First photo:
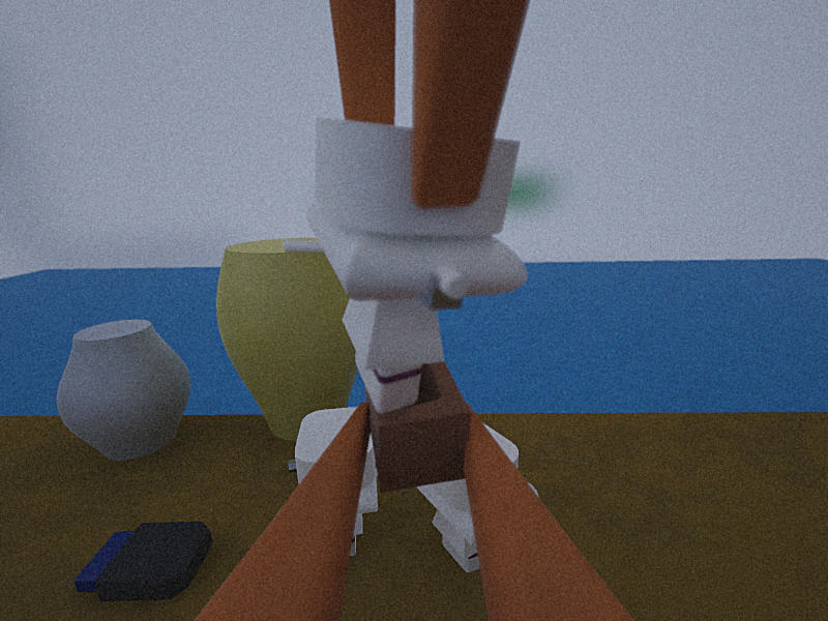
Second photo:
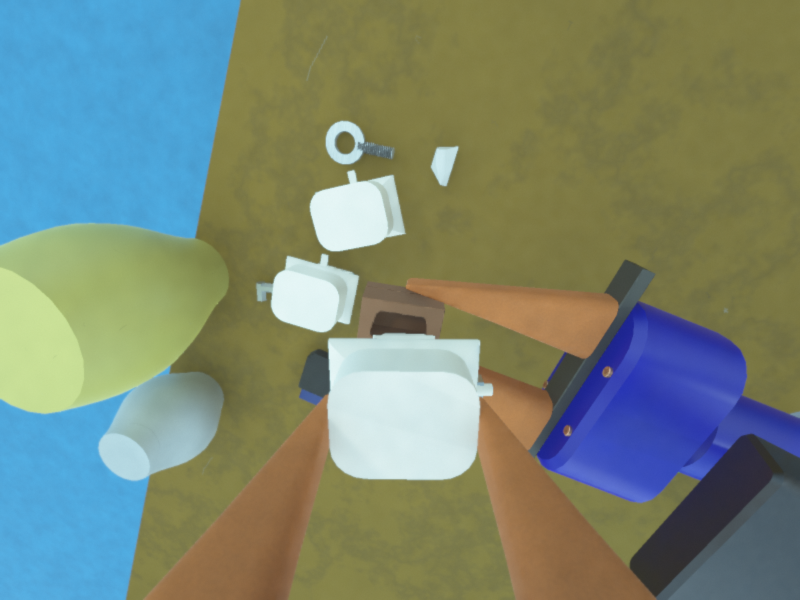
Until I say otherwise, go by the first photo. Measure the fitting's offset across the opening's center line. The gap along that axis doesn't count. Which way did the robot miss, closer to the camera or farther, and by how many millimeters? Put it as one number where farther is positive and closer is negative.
-4.5 mm

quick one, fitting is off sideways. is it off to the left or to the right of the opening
to the left

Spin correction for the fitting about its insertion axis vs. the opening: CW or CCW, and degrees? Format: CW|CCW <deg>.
CW 9

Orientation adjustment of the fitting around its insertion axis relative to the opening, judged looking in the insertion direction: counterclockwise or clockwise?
clockwise

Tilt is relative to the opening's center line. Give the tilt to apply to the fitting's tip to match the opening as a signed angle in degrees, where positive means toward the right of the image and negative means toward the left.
+5°

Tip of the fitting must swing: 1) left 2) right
2
